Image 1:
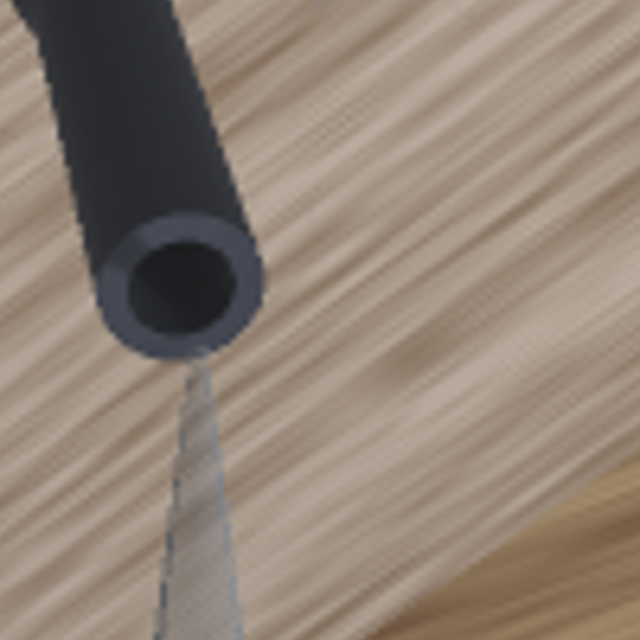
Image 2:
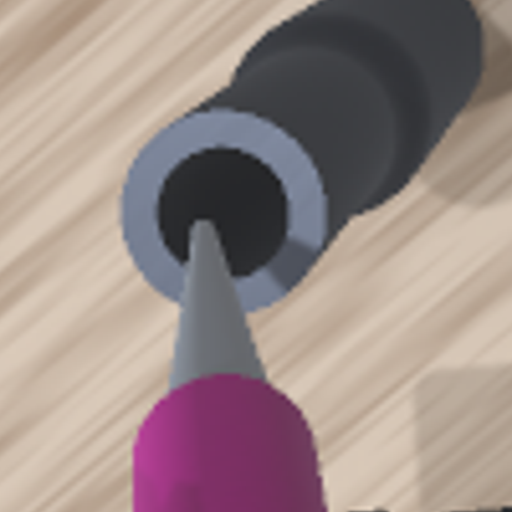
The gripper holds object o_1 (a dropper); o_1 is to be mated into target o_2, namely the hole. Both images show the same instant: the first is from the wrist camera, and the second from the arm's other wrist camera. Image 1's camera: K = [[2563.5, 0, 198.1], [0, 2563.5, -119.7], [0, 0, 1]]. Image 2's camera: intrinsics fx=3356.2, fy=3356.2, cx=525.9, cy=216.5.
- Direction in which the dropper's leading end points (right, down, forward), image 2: [-0.11, -0.23, 0.97]
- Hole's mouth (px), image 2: [223, 213]
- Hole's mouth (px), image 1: [181, 288]
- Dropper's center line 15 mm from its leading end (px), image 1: [198, 470]
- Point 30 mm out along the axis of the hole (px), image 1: [262, 568]

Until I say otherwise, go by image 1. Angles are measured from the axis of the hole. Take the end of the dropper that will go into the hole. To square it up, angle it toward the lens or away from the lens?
Toward the lens
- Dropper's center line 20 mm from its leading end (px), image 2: [212, 326]
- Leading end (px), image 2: [203, 229]
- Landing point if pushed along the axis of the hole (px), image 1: [180, 290]
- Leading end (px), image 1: [198, 353]

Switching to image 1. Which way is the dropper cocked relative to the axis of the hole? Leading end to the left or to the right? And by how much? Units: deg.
7° right
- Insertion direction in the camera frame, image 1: [-0.16, -0.39, 0.91]
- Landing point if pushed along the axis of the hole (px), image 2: [223, 210]
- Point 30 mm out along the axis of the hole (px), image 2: [131, 298]

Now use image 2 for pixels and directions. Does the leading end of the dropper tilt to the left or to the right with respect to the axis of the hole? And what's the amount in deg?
10° left
